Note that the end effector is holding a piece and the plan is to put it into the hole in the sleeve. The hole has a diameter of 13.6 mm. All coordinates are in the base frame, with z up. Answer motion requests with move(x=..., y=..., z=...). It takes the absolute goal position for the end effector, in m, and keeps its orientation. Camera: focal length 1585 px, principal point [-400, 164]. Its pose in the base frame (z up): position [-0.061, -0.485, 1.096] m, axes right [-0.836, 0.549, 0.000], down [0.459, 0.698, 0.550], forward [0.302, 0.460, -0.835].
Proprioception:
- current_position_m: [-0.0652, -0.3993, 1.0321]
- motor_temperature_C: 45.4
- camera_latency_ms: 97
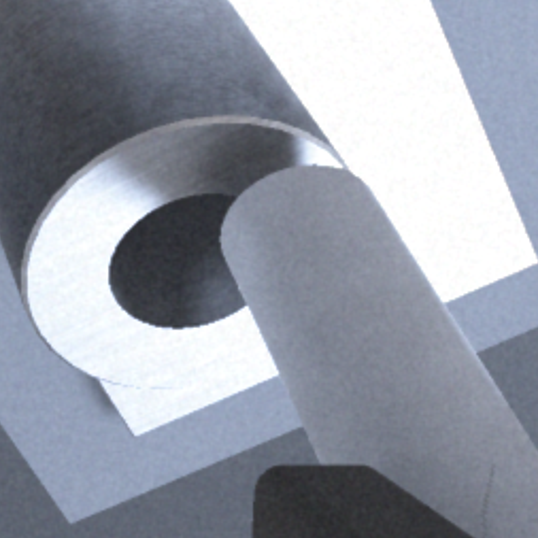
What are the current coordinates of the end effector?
[-0.0652, -0.3993, 1.0321]
